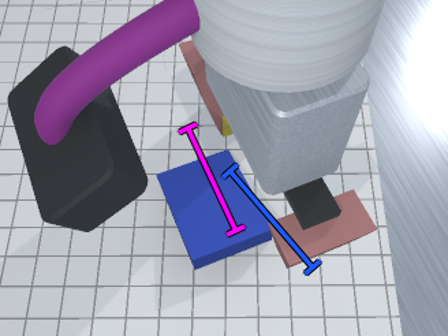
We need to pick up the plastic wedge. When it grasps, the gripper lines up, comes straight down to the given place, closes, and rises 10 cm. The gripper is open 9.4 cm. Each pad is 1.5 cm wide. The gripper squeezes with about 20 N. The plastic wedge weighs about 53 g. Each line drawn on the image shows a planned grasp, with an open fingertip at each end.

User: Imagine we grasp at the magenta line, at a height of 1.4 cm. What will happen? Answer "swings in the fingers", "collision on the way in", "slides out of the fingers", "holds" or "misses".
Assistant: collision on the way in
